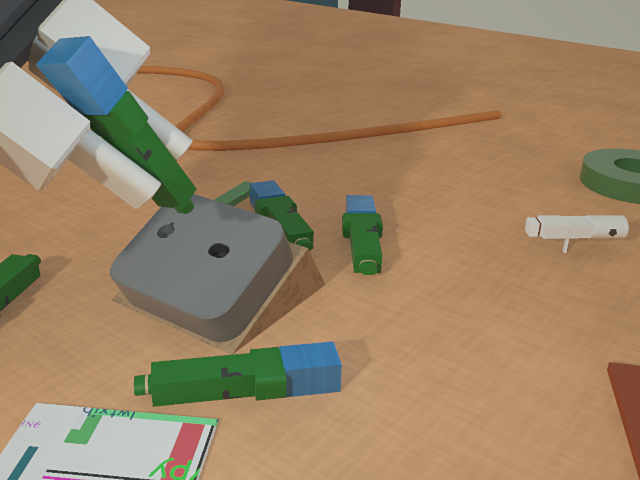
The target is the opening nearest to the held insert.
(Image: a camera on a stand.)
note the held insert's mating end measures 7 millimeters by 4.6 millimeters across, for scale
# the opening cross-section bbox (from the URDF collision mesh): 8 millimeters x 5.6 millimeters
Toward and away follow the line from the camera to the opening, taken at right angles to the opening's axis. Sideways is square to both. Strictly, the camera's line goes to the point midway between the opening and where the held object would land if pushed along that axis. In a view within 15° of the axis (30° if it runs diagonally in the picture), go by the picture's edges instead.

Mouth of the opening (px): (218, 250)
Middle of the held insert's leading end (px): (185, 208)
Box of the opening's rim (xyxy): [208, 243, 228, 257]
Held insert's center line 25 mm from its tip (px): (143, 153)
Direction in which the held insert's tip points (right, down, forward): [0.38, 0.62, 0.69]
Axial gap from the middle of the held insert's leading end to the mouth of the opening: 28.6 mm
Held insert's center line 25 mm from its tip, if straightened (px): (155, 151)
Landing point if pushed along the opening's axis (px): (215, 263)

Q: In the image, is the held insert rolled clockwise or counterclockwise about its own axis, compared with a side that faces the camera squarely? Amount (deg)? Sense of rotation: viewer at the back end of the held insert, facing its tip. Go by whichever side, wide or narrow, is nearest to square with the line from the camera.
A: 31.1° counterclockwise

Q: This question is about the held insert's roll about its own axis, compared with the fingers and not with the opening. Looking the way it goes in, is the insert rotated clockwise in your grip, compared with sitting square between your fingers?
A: No

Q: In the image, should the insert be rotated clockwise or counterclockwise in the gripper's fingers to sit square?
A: clockwise

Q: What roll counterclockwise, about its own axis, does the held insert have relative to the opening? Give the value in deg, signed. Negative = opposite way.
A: +5.2

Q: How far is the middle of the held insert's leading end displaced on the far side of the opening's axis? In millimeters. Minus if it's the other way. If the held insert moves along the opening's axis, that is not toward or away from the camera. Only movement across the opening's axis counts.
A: -4.8

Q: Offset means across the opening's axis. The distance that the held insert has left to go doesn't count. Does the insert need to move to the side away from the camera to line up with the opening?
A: Yes

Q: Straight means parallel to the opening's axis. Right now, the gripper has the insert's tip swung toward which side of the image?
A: Right

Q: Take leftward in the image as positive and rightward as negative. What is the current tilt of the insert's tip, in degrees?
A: -8.0°

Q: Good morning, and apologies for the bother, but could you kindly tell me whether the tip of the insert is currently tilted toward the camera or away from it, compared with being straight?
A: Toward

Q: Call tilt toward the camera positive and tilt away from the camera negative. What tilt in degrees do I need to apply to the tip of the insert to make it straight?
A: -4.9°
